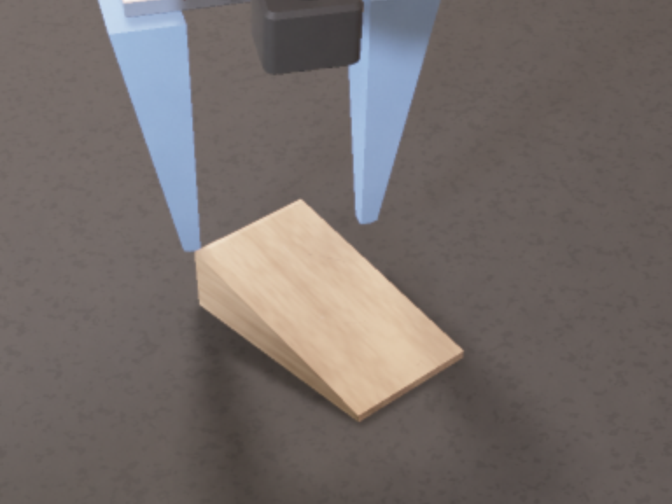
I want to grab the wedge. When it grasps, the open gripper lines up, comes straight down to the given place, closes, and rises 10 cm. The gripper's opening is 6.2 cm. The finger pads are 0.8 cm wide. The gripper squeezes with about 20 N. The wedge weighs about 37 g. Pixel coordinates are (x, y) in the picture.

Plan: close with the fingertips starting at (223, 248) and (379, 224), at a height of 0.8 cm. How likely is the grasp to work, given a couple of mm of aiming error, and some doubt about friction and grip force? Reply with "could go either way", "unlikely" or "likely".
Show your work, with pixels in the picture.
Way in: clear.
The fingers overlap it by 1.6 cm from their tips.
They only catch its edge, so the first finger pushes it aside.
Answer: unlikely
